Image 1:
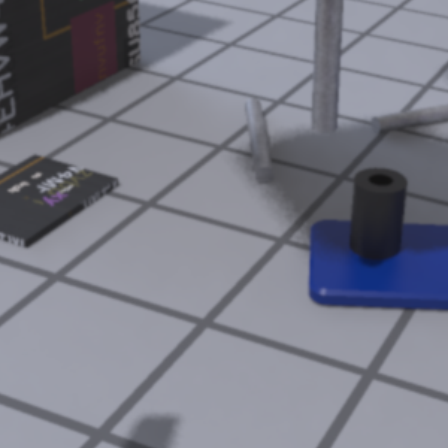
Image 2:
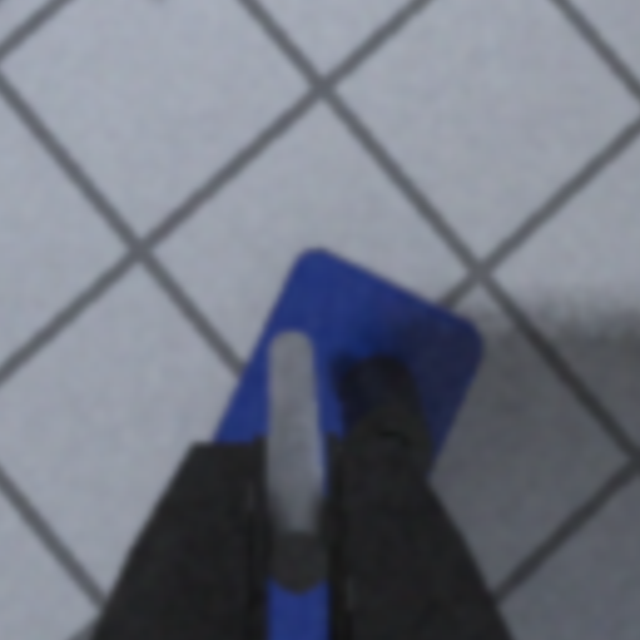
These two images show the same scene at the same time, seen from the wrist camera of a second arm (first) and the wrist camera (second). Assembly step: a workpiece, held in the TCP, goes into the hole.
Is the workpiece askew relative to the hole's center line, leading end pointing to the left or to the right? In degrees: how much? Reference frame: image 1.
1 deg right
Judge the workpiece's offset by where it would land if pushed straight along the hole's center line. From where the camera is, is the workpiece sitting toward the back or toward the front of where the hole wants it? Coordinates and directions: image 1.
front
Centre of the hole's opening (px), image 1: (380, 180)
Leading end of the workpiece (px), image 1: (324, 127)
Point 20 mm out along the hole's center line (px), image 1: (388, 89)
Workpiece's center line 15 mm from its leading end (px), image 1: (327, 47)
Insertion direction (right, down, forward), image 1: [-0.07, 0.89, 0.45]
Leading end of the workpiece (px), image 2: (291, 353)
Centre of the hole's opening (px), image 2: (389, 453)
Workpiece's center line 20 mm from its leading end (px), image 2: (294, 437)
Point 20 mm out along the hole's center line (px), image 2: (407, 543)
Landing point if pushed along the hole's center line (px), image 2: (288, 286)
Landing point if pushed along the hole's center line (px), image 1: (318, 227)
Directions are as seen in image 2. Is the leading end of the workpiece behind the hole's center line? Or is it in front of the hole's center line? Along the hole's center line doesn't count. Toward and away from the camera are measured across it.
In front
